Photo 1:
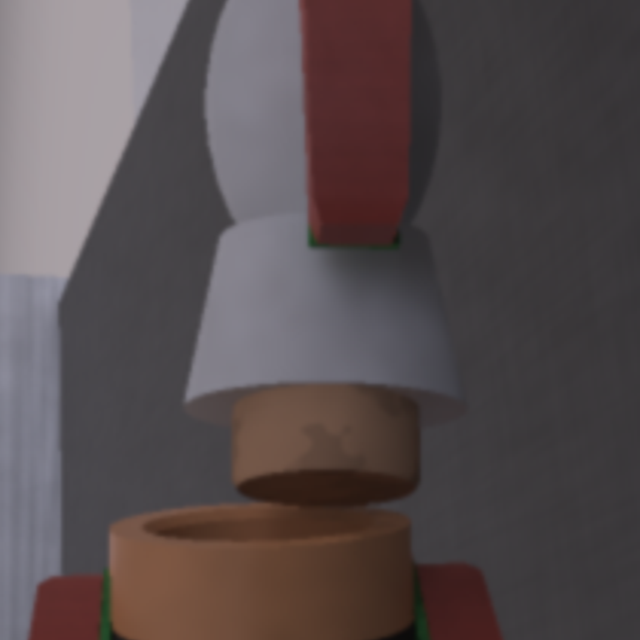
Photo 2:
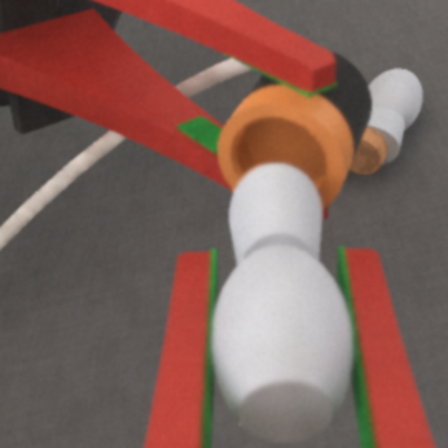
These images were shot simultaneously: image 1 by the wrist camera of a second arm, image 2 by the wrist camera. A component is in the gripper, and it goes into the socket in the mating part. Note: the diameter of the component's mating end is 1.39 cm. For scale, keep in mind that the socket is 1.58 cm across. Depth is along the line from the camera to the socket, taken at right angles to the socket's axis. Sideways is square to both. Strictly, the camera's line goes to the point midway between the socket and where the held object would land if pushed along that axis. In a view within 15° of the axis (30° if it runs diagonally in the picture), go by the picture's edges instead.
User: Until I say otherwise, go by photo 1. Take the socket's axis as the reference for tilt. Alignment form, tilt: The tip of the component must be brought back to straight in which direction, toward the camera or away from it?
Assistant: The tip must be brought back 19° away from the camera.

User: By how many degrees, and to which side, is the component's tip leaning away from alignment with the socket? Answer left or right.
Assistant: 2 degrees, left

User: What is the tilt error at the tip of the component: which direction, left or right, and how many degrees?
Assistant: Left, 2°

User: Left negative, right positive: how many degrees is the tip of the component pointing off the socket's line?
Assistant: -2°

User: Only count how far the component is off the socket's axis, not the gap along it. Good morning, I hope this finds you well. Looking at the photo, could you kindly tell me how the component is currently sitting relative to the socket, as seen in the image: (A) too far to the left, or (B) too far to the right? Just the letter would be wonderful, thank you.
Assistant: B

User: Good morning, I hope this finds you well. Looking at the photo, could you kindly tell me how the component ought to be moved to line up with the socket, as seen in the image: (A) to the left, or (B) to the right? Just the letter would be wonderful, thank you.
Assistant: A
